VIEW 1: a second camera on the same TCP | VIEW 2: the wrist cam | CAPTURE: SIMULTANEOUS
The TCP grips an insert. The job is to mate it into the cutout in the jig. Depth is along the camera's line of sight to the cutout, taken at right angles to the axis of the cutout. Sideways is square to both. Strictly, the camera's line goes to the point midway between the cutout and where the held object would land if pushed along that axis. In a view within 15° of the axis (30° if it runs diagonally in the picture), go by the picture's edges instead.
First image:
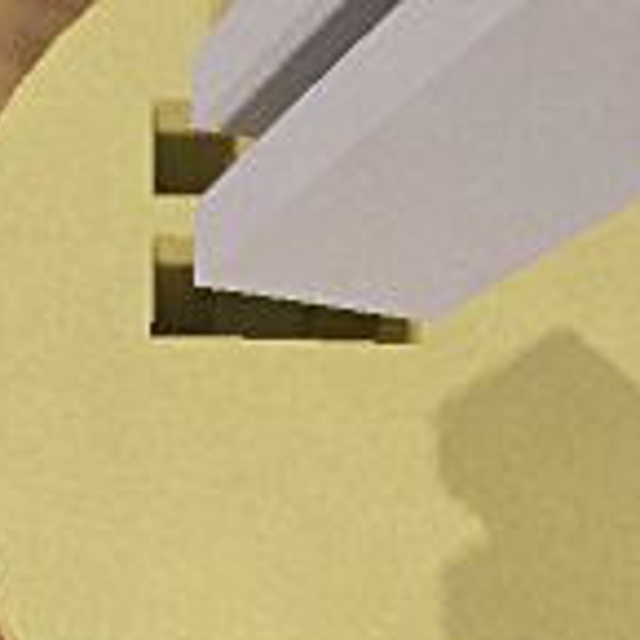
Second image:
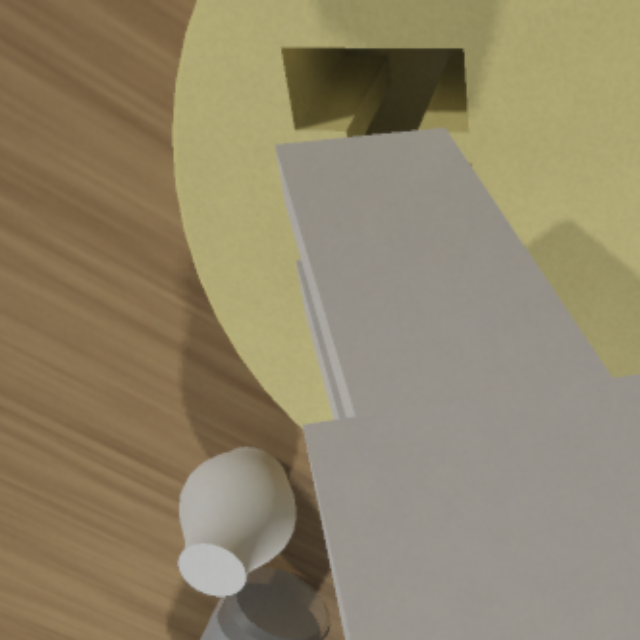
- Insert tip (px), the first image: (310, 190)
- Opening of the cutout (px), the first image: (285, 218)
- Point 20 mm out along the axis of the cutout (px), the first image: (307, 130)
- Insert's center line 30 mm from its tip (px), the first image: (486, 42)
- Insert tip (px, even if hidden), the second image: (371, 221)
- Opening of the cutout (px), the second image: (383, 146)
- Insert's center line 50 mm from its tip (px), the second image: (445, 393)
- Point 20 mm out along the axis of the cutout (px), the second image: (359, 198)
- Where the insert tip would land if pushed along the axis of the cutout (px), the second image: (390, 177)
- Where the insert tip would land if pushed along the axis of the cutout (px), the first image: (291, 258)
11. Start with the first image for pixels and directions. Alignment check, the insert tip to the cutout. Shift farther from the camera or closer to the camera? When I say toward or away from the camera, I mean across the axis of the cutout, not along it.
Farther
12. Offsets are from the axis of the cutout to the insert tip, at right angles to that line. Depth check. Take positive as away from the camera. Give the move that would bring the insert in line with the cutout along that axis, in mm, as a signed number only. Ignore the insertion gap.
+4.0
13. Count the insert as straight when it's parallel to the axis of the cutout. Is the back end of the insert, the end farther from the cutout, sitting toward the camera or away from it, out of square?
Away from it
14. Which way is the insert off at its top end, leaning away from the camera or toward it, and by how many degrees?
Away from the camera, 6°
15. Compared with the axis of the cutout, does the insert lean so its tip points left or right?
Left
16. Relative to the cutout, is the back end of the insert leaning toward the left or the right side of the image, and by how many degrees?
Toward the right side, 18 degrees
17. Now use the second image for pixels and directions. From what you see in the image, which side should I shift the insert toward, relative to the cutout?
The left
